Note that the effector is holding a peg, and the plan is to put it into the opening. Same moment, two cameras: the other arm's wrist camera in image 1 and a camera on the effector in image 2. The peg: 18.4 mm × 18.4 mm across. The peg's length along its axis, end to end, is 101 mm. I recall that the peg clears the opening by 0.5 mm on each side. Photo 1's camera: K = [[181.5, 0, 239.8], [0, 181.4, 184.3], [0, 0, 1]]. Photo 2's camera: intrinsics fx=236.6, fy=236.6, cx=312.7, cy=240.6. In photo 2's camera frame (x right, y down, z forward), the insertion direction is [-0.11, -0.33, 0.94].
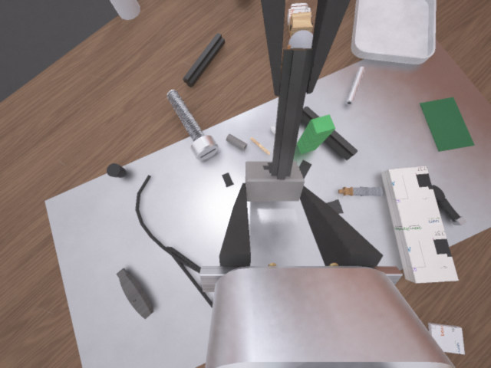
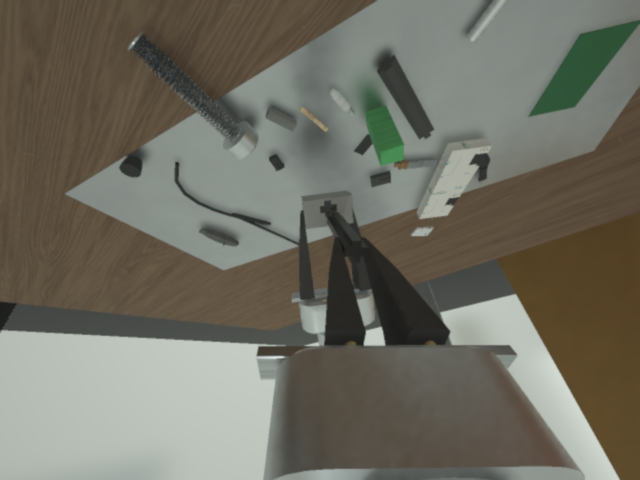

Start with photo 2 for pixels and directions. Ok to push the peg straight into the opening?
No. Turn the peg 7 deg counterclockwise, as seen from its back end. Move the peg 7.3 mm left and 12.8 mm up in the image. Then slide it straight in.
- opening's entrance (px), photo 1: (272, 167)
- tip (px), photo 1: (280, 173)
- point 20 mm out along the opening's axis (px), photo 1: (274, 150)
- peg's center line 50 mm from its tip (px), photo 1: (287, 125)
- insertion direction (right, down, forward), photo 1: [0.00, 0.76, 0.65]
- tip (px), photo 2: (334, 219)
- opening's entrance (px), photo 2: (328, 208)
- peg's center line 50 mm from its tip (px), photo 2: (343, 232)
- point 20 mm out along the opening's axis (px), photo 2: (331, 212)
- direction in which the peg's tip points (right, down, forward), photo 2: [-0.08, -0.33, 0.94]
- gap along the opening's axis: 1.6 mm
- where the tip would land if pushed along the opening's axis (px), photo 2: (334, 219)
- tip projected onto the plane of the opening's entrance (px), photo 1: (280, 175)
